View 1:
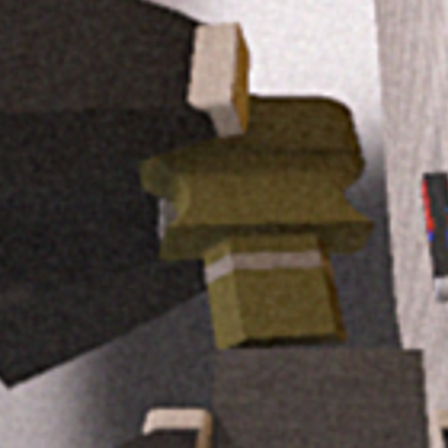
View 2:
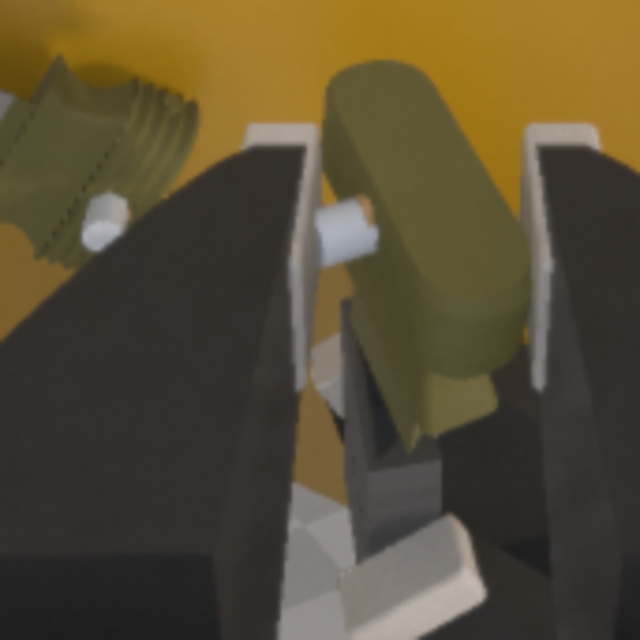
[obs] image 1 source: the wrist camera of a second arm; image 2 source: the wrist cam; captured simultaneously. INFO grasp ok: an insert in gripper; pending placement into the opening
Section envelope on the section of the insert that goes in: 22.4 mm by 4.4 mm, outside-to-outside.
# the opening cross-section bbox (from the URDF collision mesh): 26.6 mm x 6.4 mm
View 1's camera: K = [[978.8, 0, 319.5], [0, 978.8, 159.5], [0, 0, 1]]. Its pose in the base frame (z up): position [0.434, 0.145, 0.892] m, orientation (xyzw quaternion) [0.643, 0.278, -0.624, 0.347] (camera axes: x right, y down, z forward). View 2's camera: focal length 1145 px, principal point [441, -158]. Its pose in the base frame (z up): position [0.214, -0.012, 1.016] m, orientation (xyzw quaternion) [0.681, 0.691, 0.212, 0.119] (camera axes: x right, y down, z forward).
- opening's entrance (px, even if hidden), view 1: [320, 364]
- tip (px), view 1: [287, 341]
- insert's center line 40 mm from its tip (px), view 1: [251, 144]
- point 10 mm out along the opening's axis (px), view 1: [320, 309]
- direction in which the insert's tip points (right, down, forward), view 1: [0.19, 0.81, -0.56]
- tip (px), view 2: [391, 381]
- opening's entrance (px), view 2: [386, 373]
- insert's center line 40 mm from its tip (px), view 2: [420, 201]
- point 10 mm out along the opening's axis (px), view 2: [386, 323]
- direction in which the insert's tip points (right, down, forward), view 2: [-0.12, 0.83, 0.55]
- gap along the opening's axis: 4.2 mm
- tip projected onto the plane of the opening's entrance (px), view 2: [391, 402]
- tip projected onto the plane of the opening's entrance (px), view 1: [286, 365]
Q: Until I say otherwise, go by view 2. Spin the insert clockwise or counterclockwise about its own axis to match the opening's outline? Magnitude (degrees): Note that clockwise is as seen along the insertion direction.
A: clockwise, 15 degrees
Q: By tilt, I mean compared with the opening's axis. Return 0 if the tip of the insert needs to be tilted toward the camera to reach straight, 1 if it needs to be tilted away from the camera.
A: 0
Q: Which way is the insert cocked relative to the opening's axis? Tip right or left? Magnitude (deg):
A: left, 5 degrees
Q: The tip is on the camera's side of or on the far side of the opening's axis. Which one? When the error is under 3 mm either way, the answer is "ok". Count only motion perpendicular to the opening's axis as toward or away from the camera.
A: camera's side
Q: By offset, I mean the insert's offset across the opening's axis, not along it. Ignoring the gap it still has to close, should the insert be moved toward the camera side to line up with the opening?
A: No
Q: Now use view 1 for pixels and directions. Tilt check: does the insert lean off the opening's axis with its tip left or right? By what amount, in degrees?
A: right, 11 degrees
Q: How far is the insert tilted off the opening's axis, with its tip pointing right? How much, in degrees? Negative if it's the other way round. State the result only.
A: +11
